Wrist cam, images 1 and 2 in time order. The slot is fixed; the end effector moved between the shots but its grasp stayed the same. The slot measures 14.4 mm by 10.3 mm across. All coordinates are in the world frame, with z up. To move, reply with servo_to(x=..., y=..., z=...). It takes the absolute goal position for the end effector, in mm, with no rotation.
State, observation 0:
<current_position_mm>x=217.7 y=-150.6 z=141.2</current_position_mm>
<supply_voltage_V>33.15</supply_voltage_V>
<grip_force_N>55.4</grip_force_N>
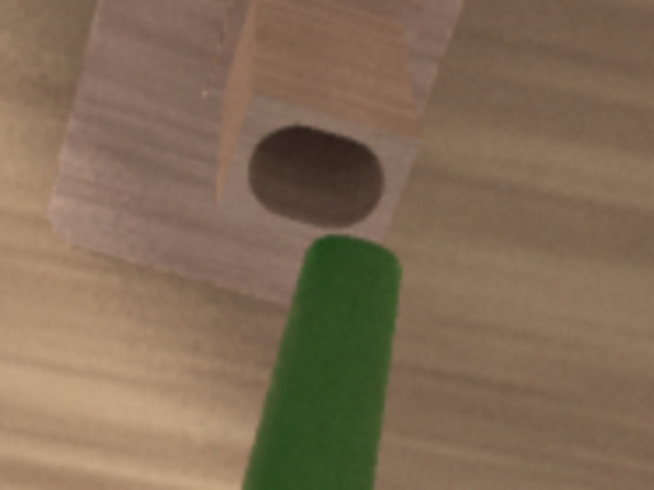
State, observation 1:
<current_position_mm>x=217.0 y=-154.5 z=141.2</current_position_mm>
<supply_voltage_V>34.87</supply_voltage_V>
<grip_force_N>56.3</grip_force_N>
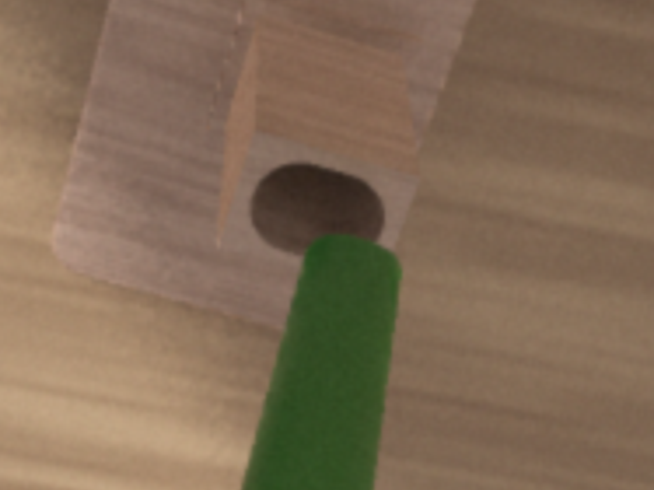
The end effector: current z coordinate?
141.2 mm

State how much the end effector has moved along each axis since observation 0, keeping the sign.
x=-0.7 y=-3.9 z=0.0

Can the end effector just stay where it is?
servo_to(x=217.0, y=-154.5, z=141.2)
